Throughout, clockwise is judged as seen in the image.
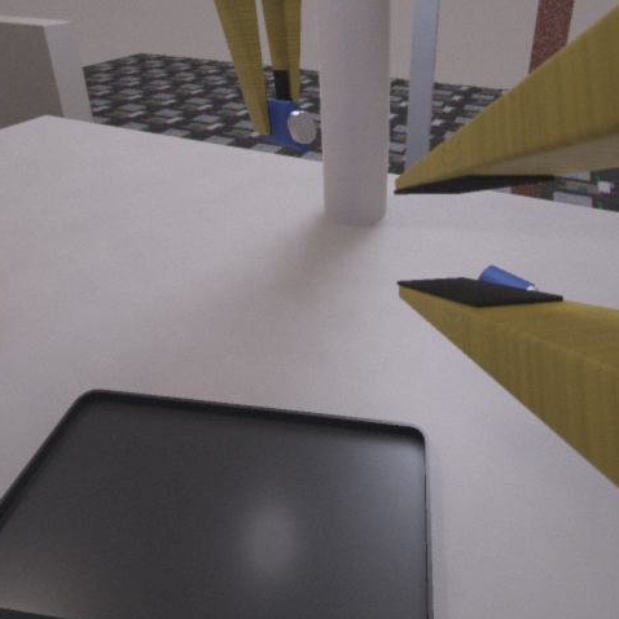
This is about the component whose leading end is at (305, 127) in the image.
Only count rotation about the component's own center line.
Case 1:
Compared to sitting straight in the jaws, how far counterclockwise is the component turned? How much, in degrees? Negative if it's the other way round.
13
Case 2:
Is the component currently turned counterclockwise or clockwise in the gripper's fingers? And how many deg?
13° counterclockwise
